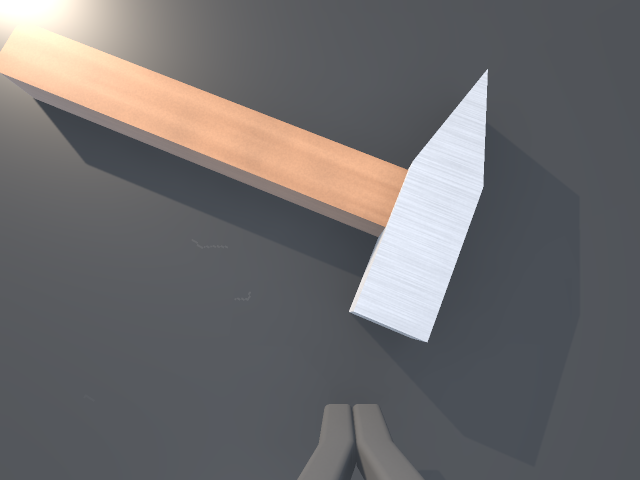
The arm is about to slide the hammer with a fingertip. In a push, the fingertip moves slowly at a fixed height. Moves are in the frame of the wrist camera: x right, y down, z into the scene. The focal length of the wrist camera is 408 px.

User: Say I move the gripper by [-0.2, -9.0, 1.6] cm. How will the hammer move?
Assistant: It slides, and turns clockwise by about 30° (seen from above).

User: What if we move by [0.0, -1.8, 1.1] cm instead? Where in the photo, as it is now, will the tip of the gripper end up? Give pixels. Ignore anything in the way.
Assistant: [350, 359]
